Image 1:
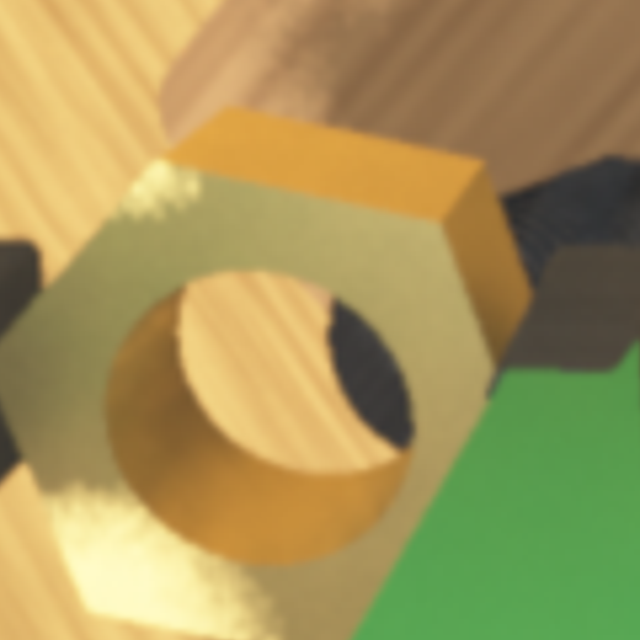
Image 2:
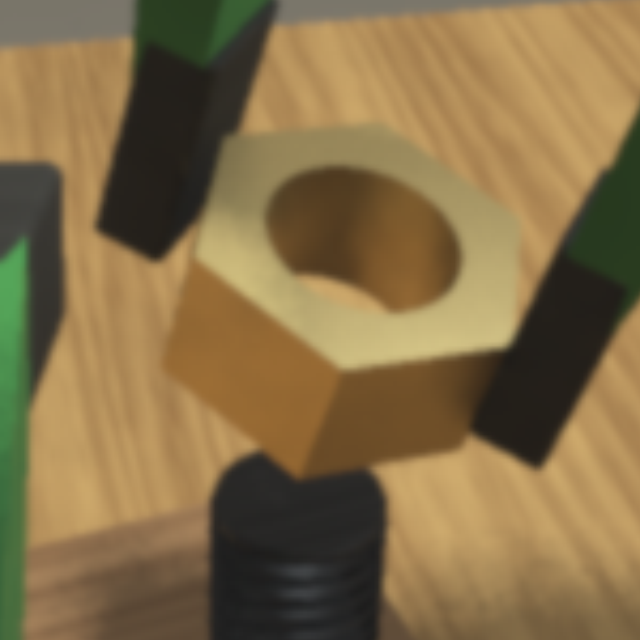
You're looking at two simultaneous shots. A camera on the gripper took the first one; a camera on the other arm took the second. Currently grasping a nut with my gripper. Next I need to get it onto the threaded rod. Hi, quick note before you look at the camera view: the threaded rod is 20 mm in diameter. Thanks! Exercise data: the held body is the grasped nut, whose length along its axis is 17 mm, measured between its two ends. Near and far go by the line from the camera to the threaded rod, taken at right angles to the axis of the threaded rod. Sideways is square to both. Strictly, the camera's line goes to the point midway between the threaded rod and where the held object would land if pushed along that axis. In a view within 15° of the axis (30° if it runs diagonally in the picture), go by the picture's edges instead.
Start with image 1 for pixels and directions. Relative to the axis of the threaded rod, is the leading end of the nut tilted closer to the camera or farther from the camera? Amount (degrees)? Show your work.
Leading end at (320, 341)
10 mm back along its center line: (286, 386)
If it were straight, that would be at (247, 371)
The difference has a component of 26.0 px closer to the camera
At about 12.47 px/mm, that's 26.0 / 12.47 = 2.1 mm
Its tail end leans asin(2.1 / 10) = 12° that way, so its leading end points farther from the camera
Answer: Farther, 12°
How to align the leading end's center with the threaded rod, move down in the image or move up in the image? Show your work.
Leading end at (320, 341), threaded rod at (429, 348)
Gap along the axis ≈ 17.1 mm
Pushed straight on, it lands at (429, 295)
Its miss has a component of 48.8 px up in the image
Scale that way ≈ 12.54 px/mm
Offset = 48.8 / 12.54 = 3.9 mm
Answer: Down
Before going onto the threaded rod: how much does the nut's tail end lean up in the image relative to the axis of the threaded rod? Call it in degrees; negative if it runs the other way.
-12
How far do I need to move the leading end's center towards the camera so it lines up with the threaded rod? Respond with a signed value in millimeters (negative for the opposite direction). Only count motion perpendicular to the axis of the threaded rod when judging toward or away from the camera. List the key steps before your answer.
Image 1: leading end at (320, 341), threaded rod at (429, 348)
Image 2: leading end at (321, 347), threaded rod at (299, 495)
Let g be the gap along the axis, d the offset away from image 1's camera, and s the offset downward in image 1
s ≈ -3.9 mm
In image 1 it looks 6.8 mm out along the axis: 0.5 g + 0.87 d + 0.02 s = 6.8
In image 2 it looks 15.6 mm out along the axis: 0.76 g - 0.04 d - 0.65 s = 15.6
Solving: g = 17.1 mm, d = -1.9 mm
Answer: -1.9
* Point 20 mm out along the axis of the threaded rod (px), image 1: (301, 408)
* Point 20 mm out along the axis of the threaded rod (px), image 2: (305, 347)
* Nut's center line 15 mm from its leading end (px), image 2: (359, 250)
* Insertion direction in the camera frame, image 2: [-0.03, 0.87, 0.50]
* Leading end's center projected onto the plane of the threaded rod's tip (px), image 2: (315, 472)
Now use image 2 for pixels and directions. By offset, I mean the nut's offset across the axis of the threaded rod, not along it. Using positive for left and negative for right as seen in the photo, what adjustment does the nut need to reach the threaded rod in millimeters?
+1.6 mm
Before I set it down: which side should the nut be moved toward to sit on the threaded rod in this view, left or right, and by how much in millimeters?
Left, 1.6 millimeters
